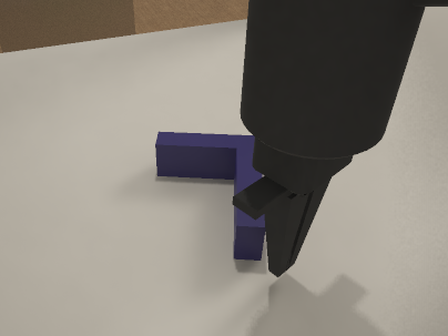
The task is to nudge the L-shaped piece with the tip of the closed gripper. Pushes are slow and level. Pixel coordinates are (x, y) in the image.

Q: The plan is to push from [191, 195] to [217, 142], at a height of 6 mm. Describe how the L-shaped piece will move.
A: It slides, and turns clockwise by about 35° (seen from above).
